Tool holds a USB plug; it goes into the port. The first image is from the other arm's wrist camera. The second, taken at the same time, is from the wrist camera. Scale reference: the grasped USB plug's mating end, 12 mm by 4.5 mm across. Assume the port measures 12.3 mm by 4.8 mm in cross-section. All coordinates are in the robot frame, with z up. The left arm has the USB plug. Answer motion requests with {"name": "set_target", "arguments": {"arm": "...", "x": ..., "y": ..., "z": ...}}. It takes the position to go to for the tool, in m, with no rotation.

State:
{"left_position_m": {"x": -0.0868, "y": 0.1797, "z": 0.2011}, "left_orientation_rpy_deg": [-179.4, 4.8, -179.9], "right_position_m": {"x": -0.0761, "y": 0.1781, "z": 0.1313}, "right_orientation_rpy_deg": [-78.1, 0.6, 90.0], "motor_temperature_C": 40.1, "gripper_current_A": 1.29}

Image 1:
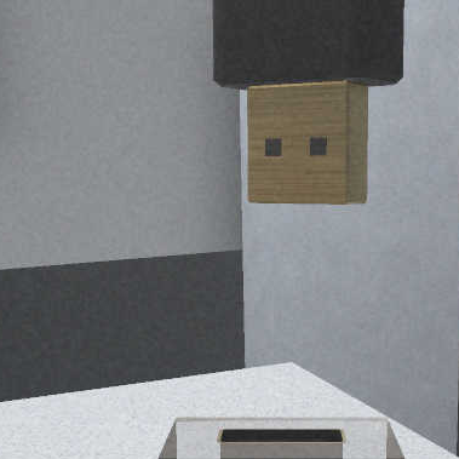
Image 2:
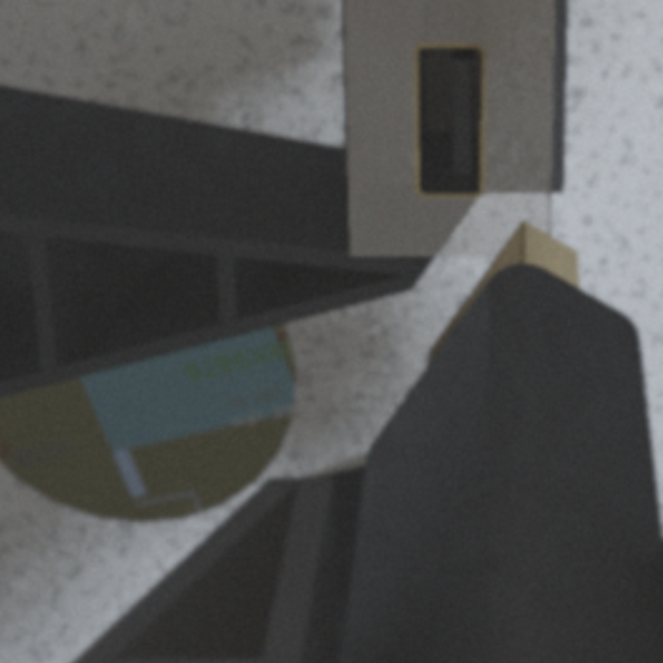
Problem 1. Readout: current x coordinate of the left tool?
-0.0868 m
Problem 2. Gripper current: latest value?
1.29 A
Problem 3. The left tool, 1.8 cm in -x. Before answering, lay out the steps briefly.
Now at {"x": -0.0868, "y": 0.1797, "z": 0.2011}
Move by {"x": -0.0180, "y": 0.0000, "z": 0.0000}
x: -0.0868 - 0.0180 = -0.1048
y: 0.1797 + 0.0000 = 0.1797
z: 0.2011 + 0.0000 = 0.2011
So: {"name": "set_target", "arguments": {"arm": "left", "x": -0.1048, "y": 0.1797, "z": 0.2011}}
